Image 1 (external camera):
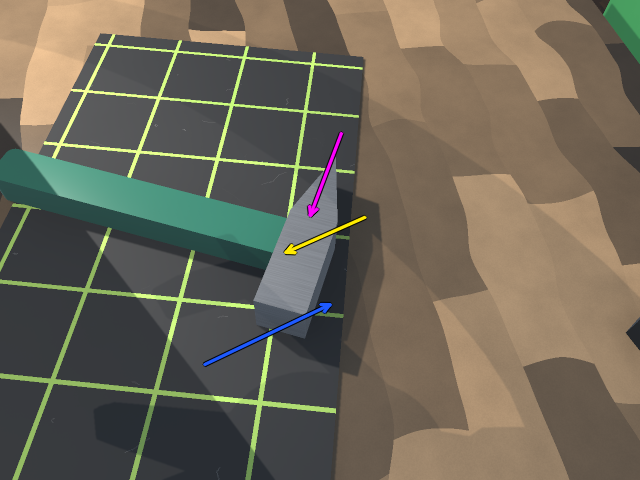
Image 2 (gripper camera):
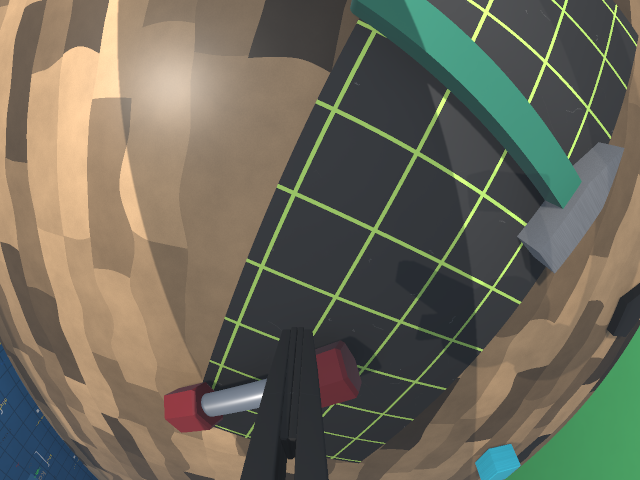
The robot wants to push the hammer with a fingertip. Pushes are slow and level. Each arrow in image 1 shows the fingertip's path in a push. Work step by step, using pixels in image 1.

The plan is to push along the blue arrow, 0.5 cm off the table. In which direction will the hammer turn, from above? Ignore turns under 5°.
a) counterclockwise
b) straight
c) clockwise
Center of mass: (287, 249)
Path: (204, 364) to (329, 304)
Looking along the push, its line passes 4.2 cm right of the center of mass.
Pushing on the right turns it counterclockwise.
Answer: a
